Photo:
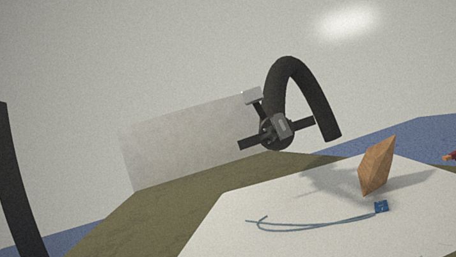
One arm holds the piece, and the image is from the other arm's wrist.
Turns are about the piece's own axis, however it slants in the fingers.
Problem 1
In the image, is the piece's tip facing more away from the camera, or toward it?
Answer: Toward
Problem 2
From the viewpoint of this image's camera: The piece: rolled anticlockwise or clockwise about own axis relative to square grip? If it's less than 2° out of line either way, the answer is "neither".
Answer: Anticlockwise
